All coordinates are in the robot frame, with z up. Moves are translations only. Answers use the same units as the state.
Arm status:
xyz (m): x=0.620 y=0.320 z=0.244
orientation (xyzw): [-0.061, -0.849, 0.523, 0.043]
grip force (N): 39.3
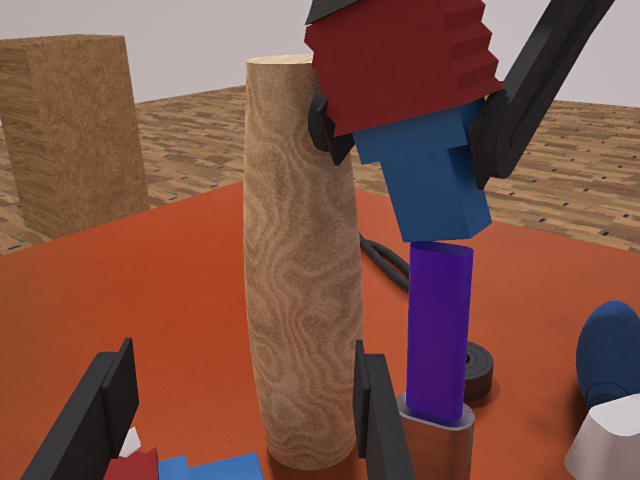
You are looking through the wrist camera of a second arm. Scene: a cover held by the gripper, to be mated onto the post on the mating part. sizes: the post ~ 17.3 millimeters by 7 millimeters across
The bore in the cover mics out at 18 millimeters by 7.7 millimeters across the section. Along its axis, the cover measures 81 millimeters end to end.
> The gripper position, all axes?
x=0.620 y=0.320 z=0.244
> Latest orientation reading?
[-0.061, -0.849, 0.523, 0.043]
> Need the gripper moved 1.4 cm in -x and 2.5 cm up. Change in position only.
x=-0.014 y=0.000 z=0.025
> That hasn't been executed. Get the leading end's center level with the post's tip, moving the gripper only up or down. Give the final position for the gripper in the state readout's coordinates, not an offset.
x=0.620 y=0.320 z=0.240
